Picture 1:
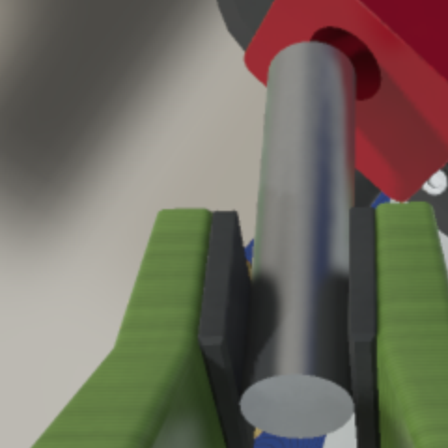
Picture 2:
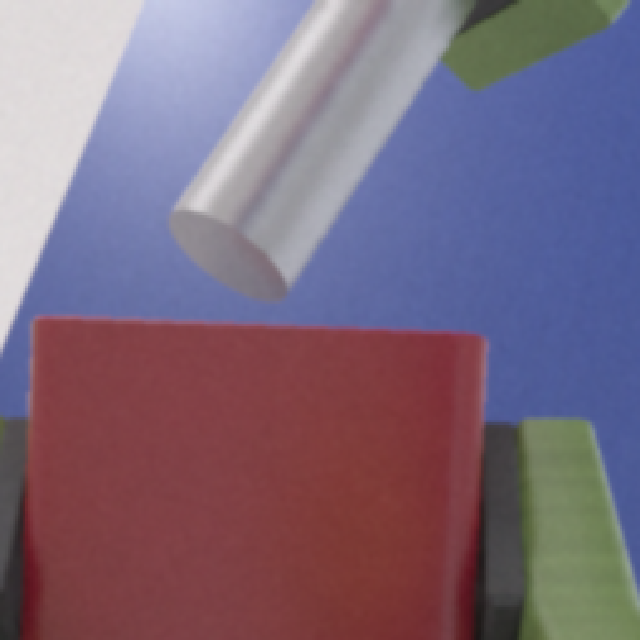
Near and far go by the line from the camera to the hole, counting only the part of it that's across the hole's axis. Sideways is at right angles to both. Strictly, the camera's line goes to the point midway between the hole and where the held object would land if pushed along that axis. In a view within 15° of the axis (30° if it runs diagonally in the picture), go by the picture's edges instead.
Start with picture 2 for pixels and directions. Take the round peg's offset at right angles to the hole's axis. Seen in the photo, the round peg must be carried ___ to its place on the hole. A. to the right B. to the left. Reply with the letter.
A
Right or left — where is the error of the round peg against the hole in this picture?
Left
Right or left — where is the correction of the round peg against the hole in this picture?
Right
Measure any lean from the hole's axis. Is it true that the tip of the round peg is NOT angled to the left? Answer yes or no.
no
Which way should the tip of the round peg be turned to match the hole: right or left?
Right
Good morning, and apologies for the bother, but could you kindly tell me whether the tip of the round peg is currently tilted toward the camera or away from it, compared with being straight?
Toward
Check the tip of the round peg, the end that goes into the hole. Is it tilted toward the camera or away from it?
Toward the camera
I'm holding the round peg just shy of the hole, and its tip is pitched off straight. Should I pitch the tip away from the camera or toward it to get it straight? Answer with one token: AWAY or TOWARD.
AWAY
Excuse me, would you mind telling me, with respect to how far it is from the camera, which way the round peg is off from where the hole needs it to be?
Too far from the camera
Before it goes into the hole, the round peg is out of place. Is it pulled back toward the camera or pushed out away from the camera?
Pushed out
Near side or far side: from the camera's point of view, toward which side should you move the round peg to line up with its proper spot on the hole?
Near side
